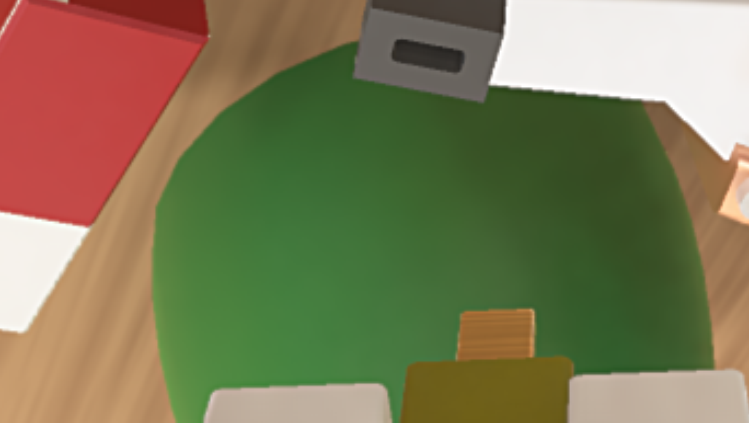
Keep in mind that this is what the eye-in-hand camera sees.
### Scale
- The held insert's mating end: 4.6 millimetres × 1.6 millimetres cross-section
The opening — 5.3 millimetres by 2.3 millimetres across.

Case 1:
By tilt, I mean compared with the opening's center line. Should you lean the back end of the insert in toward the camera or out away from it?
away

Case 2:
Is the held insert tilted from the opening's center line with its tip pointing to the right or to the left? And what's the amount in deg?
right, 1 degree

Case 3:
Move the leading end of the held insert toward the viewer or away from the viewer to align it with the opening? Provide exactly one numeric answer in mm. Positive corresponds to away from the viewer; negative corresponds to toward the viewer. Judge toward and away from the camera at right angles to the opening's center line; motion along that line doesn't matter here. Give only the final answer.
-0.2

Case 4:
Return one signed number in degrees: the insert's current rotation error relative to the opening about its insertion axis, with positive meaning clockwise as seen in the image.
-18

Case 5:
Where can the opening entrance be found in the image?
[428, 56]

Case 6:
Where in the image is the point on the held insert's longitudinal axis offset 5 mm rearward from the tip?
[494, 379]

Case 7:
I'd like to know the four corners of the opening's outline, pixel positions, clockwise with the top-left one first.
[395, 37], [467, 51], [460, 74], [389, 60]

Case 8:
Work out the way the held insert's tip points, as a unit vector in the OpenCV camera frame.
[-0.02, -0.50, 0.87]

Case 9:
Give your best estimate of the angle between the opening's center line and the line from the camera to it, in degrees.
41 degrees

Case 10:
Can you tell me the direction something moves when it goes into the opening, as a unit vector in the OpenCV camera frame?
[-0.03, -0.56, 0.83]

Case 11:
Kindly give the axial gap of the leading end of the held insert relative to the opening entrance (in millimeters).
24.1 mm

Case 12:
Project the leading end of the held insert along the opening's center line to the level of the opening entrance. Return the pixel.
[512, 64]

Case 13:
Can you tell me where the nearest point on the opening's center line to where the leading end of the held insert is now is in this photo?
[399, 311]
